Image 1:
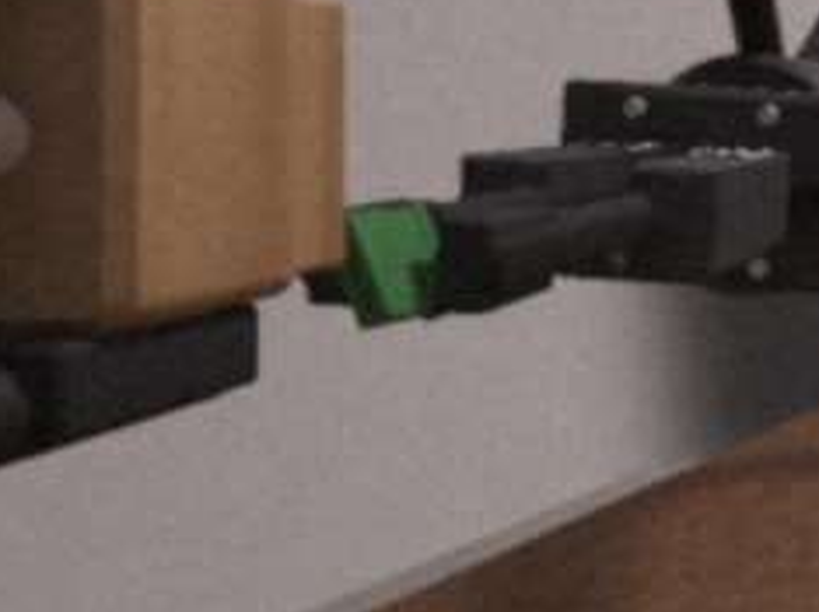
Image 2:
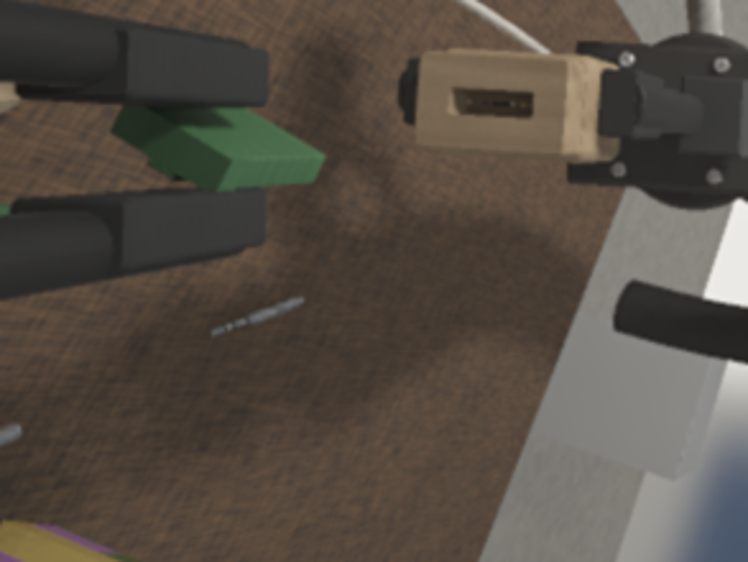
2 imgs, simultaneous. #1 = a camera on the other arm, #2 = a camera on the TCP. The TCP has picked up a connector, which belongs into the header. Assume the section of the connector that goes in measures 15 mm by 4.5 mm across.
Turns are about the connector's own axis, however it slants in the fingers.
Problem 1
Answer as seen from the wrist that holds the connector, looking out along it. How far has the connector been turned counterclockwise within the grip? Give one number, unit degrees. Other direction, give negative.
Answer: -28
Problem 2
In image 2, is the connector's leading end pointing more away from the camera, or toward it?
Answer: Away
